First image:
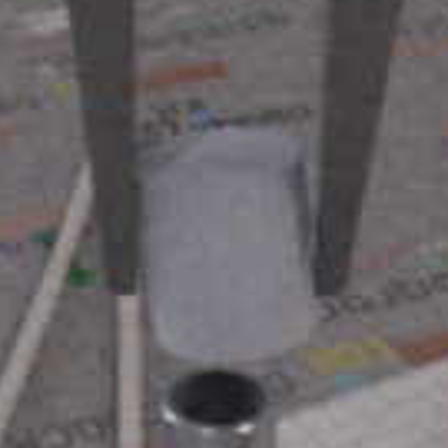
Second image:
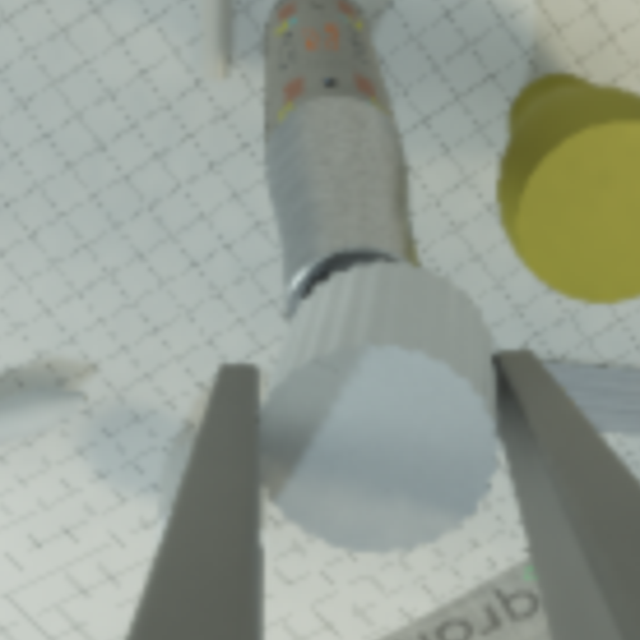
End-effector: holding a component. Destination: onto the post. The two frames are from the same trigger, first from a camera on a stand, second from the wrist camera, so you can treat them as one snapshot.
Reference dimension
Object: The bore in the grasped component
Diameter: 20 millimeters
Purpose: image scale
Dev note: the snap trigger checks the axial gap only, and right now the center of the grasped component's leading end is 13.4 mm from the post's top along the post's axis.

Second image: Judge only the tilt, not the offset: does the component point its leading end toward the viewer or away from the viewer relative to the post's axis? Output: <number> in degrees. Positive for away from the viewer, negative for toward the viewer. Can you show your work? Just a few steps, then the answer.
If it were straight, the component would be seen about 29° from end-on
It's seen about 22° from end-on
Its rear end leans 29 - 22 = 7° toward the viewer, so its leading end points away from the viewer
Answer: 7

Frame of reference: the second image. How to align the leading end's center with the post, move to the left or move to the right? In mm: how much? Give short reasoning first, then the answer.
Leading end at [388, 356], post at [358, 311]
Gap along the axis ≈ 13.4 mm
Pushed straight on, it lands at [379, 309]
Its miss has a component of 21.5 px to the right
Scale that way ≈ 7.7 px/mm
Offset = 21.5 / 7.7 = 2.8 mm
Answer: 2.8 mm left

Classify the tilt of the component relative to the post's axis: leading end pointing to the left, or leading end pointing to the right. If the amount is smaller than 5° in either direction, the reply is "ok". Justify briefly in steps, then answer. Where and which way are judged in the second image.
Leading end at [388, 356]
20 mm back along its center line: [379, 423]
If it were straight, that would be at [404, 439]
The difference has a component of 22.2 px to the left
At about 9.21 px/mm, that's 22.2 / 9.21 = 2.4 mm
Its rear end leans asin(2.4 / 20) = 7° that way, so its leading end points to the right
Answer: Right
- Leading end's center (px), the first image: [238, 324]
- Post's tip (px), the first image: [218, 397]
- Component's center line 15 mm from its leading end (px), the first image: [226, 236]
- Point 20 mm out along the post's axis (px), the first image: [220, 288]
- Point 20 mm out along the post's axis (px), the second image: [369, 384]
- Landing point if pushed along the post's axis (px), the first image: [236, 397]

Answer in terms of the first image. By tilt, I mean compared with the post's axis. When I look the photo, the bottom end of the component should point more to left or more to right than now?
left

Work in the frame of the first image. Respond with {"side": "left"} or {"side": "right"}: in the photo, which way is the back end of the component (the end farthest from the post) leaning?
{"side": "left"}

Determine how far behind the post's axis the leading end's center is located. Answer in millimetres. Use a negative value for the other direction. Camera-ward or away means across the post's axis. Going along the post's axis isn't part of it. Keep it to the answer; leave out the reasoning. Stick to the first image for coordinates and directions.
0.2

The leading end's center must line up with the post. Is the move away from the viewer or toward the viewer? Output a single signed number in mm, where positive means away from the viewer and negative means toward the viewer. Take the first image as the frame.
-0.2
